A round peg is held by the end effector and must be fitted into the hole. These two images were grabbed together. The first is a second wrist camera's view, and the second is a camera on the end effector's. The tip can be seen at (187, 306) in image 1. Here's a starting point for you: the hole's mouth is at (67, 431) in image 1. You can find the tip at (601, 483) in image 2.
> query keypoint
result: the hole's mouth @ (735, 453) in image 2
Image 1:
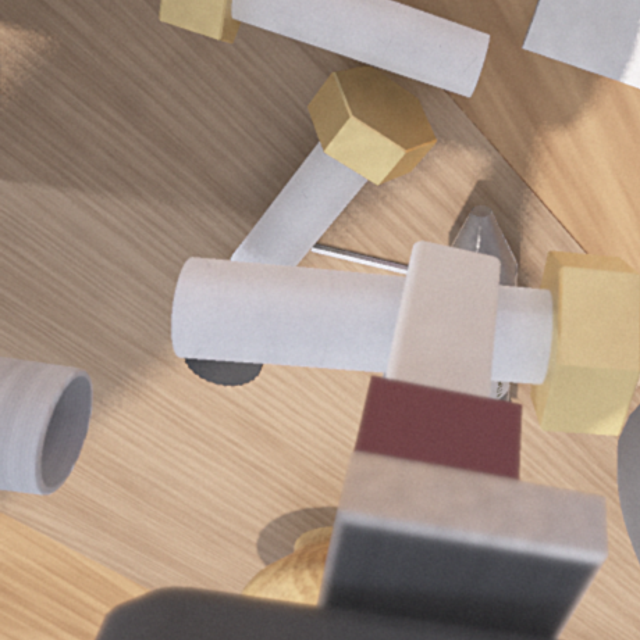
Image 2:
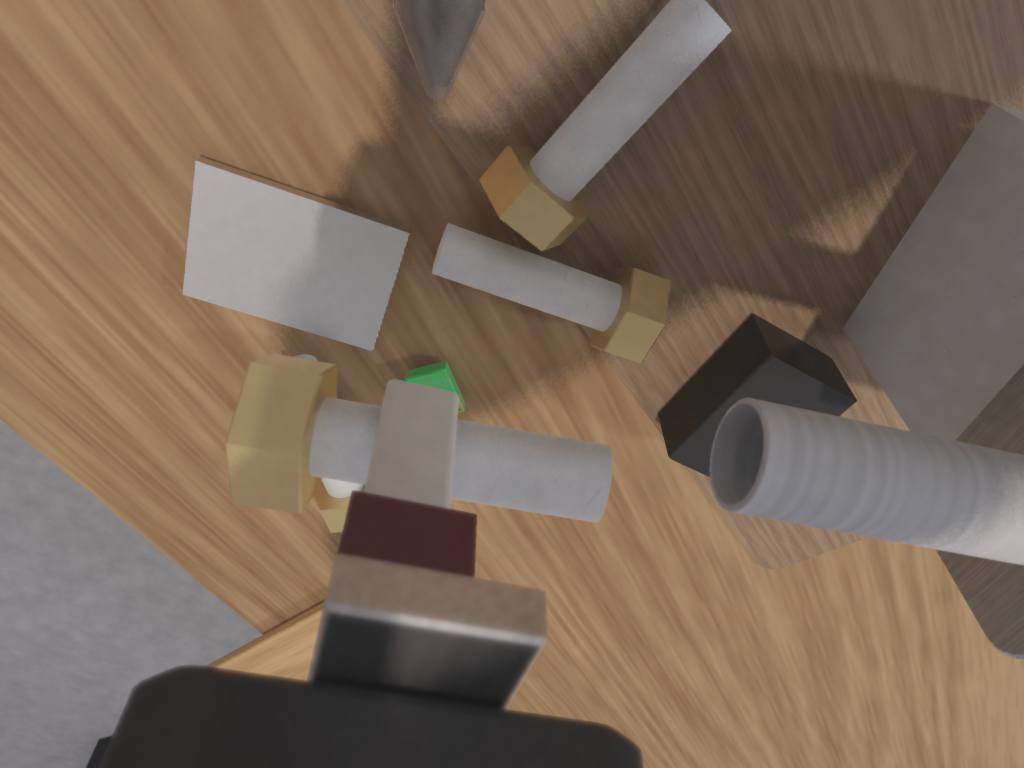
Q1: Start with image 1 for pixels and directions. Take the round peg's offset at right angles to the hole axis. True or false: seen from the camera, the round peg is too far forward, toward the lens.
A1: True
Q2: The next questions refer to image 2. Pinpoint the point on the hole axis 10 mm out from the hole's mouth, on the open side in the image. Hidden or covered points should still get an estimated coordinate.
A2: (687, 444)
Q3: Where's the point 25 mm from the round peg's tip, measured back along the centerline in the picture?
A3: (491, 465)
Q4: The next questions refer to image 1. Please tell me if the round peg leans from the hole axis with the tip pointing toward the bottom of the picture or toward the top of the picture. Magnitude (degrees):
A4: 4.6° down
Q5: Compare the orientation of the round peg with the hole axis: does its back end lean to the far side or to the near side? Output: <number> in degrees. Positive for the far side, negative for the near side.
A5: -1.2
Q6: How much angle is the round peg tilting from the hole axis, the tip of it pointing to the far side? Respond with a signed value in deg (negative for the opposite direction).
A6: 1.2
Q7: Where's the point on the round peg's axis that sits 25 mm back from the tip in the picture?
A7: (334, 319)
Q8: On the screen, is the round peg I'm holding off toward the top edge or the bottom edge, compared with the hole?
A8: top
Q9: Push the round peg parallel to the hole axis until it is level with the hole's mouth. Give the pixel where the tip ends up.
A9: (78, 289)
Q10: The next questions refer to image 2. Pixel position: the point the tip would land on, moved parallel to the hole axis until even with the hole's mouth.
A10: (675, 497)
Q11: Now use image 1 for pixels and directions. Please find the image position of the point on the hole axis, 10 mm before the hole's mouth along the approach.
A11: (126, 439)
